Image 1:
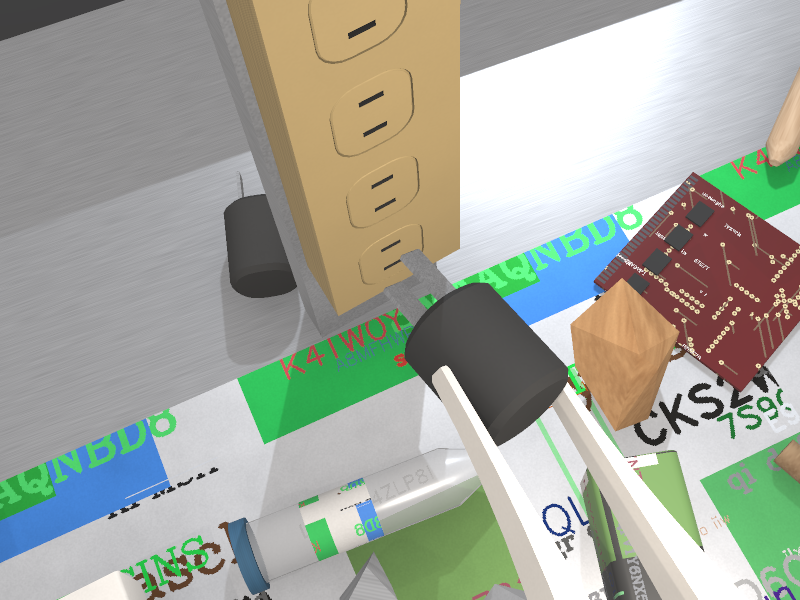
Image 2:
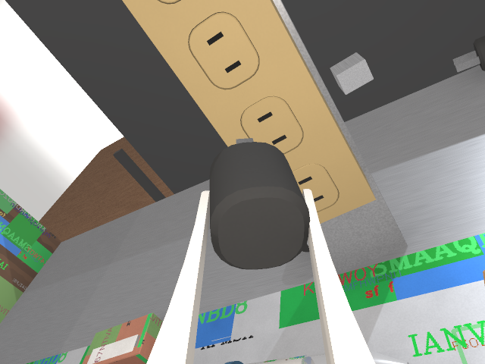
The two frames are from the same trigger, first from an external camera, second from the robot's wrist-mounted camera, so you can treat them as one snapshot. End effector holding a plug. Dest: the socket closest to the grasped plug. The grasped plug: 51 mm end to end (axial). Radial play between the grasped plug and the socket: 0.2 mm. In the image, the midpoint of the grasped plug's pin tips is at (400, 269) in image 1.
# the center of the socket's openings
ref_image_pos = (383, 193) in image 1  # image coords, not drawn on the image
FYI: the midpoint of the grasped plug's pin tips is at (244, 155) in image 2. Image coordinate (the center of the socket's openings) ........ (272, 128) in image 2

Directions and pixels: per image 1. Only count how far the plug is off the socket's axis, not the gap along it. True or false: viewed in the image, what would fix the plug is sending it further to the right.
True
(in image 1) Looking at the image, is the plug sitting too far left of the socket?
Yes
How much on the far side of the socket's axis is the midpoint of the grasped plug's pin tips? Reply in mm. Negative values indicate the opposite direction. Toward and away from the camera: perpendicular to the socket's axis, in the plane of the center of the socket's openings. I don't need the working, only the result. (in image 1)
-8.2
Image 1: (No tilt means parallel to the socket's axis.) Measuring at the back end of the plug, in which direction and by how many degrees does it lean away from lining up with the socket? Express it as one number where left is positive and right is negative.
-8°
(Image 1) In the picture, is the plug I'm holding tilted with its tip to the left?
Yes
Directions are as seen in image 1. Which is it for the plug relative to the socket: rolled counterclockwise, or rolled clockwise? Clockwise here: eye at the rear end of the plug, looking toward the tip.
Clockwise
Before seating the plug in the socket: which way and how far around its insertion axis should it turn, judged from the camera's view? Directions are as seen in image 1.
counterclockwise 30°
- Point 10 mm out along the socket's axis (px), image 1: (402, 220)
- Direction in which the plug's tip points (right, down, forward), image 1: [-0.62, -0.70, 0.35]
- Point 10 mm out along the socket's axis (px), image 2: (272, 138)
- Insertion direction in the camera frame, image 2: [0.04, -0.55, 0.84]
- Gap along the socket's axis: 25.4 mm
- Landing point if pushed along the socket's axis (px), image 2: (246, 127)
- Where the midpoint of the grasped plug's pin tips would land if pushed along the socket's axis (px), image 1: (352, 197)
